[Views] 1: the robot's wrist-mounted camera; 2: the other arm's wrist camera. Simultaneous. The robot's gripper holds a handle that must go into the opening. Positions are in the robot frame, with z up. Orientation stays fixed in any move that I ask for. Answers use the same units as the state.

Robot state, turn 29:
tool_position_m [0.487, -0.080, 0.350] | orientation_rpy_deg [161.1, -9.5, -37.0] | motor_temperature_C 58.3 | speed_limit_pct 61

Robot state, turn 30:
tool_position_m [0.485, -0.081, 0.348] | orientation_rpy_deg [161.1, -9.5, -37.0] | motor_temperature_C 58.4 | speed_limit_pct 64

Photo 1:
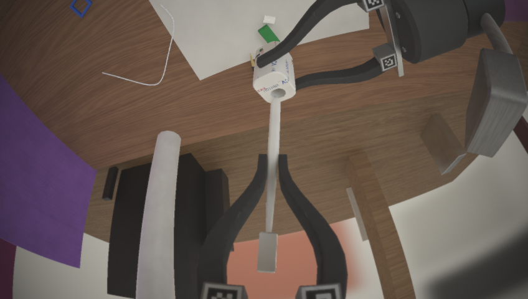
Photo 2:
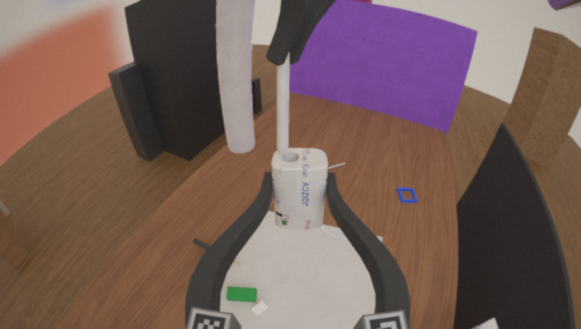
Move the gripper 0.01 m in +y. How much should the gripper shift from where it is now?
[0.000, 0.010, 0.000]
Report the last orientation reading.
[161.1, -9.5, -37.0]
